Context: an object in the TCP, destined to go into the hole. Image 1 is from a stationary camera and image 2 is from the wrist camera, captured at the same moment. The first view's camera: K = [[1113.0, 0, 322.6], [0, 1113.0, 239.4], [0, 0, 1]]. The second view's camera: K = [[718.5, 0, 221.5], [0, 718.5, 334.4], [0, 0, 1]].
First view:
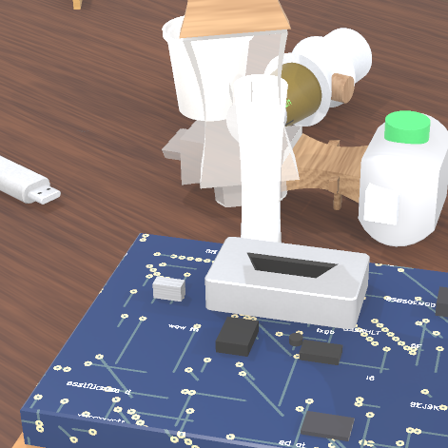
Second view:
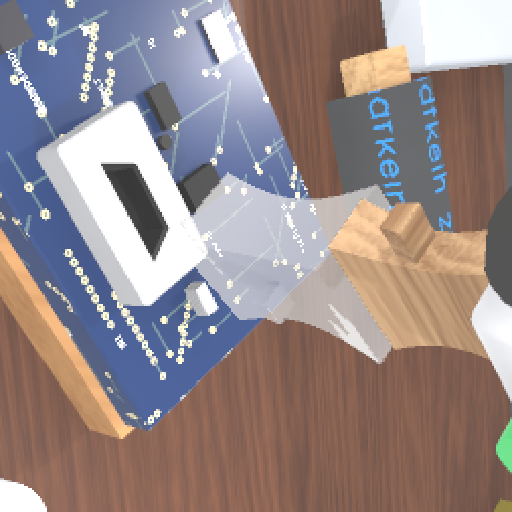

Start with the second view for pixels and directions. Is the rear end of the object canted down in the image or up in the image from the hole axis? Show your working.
Leading end at [208, 244]
50 mm back along its center line: [423, 287]
If it were straight, that would be at [434, 232]
The difference has a component of 53.7 px down in the image
At about 6.99 px/mm, that's 53.7 / 6.99 = 7.7 mm
Its rear end leans asin(7.7 / 50) = 9° that way, so its leading end points up in the image
Answer: down

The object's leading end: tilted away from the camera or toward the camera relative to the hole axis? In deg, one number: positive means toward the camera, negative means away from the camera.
-3

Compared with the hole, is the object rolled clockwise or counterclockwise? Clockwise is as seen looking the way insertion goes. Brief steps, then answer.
Across its leading end, its midline runs from [202, 251] to [213, 236]
Matched to the hole, that would run from [201, 249] to [214, 239]
So it's rolled about 16° counterclockwise
Answer: counterclockwise

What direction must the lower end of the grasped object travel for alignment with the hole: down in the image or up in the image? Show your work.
Leading end at [208, 244], hole at [140, 205]
Gap along the axis ≈ 16.2 mm
Pushed straight in, it lands at [158, 246]
Its miss has a component of 42.7 px down in the image
Scale that way ≈ 4.84 px/mm
Offset = 42.7 / 4.84 = 8.8 mm
Answer: up

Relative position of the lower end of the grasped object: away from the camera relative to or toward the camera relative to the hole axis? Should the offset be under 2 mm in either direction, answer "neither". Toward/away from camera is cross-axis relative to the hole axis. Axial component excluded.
away

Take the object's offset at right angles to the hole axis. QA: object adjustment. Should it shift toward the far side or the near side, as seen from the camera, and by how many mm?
Near side, 3.6 mm

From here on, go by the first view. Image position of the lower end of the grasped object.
[251, 202]

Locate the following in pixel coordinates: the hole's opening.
[288, 266]

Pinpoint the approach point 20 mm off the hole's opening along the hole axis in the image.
[289, 194]

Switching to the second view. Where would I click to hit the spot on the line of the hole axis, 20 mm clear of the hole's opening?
[202, 197]

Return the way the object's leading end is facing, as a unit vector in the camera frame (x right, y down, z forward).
[-0.63, -0.22, 0.74]

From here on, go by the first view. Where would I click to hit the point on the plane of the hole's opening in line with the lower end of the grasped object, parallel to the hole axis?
[252, 259]
